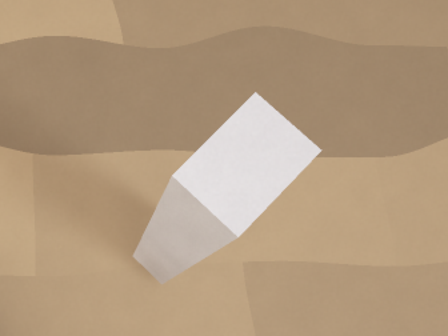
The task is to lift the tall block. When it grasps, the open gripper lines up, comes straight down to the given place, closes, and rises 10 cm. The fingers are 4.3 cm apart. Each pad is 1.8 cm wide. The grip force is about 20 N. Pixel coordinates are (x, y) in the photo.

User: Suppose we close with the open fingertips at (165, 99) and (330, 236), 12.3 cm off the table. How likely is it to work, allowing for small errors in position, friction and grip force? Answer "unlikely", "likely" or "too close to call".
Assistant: too close to call
